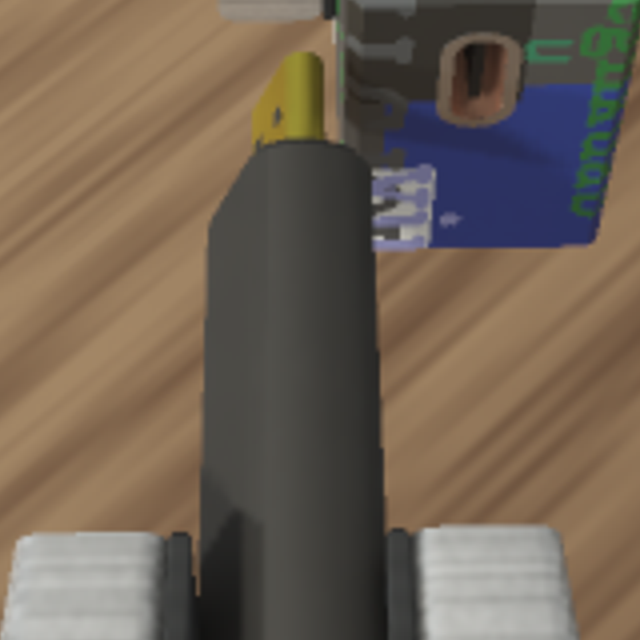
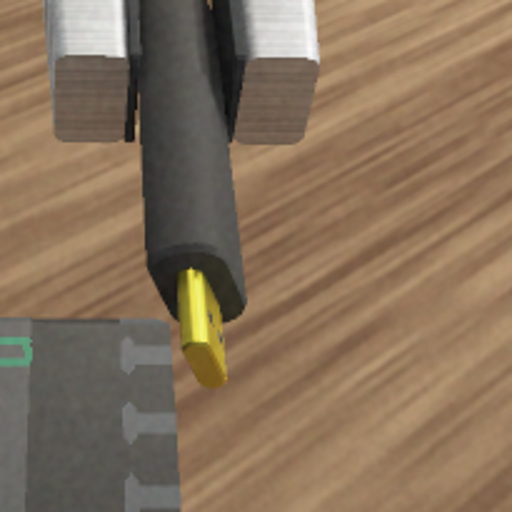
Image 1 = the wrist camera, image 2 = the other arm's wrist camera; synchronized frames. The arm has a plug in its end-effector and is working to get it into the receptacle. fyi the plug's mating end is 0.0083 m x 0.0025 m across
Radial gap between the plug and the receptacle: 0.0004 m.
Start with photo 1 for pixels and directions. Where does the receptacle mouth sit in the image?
(478, 80)

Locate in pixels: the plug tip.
(287, 84)

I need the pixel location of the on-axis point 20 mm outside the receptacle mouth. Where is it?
(508, 419)

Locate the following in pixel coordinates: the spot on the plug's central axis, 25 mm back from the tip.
(289, 526)

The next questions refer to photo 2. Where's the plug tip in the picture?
(204, 367)

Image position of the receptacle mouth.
(65, 368)

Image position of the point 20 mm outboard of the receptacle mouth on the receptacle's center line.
(67, 167)

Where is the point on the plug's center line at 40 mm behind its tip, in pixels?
(175, 13)

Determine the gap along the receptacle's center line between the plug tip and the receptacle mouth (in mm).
0.2 mm

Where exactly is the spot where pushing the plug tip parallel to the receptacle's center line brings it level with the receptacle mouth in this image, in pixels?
(204, 369)

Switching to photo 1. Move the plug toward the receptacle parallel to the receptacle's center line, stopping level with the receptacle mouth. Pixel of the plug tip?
(287, 82)

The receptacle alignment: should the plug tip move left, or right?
right

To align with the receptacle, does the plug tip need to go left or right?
right

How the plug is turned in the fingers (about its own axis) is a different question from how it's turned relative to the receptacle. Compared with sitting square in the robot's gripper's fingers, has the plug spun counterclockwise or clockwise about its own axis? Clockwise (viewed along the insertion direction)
clockwise

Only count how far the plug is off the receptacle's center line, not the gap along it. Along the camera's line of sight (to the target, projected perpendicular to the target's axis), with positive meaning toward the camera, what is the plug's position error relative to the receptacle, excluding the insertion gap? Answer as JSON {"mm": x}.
{"mm": 0.7}

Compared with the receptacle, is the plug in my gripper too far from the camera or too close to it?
It's too close to the camera.

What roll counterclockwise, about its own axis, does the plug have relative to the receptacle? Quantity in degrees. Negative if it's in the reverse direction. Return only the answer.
-19

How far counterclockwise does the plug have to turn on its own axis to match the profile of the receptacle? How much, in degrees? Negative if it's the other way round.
19
